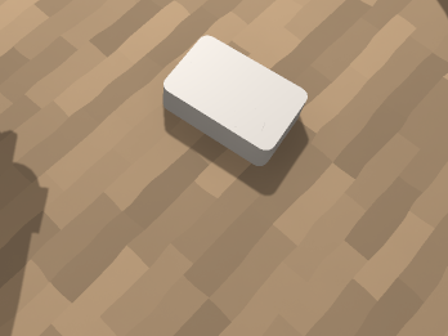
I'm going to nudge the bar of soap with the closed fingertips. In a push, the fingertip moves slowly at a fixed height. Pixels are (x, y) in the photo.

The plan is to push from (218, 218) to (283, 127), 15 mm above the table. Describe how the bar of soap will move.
It slides, and turns counterclockwise by about 35° (seen from above).
